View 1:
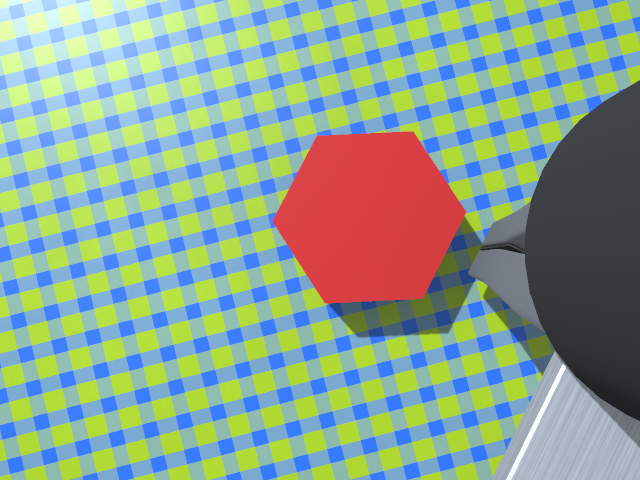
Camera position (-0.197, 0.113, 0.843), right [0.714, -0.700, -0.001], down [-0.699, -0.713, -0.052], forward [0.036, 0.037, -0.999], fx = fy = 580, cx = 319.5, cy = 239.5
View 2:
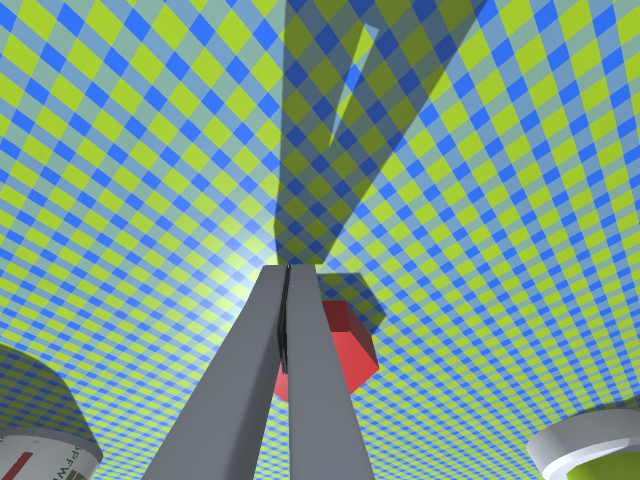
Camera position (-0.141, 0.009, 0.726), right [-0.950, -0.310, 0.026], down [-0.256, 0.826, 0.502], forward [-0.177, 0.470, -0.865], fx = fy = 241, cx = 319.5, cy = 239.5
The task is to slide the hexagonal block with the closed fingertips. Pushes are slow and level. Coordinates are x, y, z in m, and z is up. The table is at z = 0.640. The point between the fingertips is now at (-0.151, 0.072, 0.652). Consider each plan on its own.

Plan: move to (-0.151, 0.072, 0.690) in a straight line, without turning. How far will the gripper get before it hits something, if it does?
All the way

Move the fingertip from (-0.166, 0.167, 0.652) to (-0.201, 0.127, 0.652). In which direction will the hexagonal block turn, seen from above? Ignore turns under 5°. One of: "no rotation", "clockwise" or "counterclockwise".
counterclockwise

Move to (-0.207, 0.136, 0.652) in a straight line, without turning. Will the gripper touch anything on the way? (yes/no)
yes

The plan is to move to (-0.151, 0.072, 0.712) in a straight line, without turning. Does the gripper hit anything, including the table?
No.

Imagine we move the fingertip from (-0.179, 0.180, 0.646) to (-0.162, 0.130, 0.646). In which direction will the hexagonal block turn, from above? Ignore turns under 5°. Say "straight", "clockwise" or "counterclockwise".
clockwise

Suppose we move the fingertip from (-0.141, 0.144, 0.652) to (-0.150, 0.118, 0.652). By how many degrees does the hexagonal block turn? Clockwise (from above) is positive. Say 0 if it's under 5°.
29

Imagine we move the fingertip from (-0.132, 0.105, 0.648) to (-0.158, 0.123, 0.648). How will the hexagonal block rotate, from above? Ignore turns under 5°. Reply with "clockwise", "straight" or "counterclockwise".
counterclockwise

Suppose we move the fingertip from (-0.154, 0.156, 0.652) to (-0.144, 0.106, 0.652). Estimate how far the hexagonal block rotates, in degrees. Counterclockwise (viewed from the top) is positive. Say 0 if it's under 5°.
-33

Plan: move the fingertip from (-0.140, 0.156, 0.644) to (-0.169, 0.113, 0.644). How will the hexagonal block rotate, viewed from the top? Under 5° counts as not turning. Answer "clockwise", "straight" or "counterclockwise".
clockwise

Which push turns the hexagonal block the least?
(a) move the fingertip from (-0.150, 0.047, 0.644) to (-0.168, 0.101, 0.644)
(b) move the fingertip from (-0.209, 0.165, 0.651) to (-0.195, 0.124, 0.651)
(a)
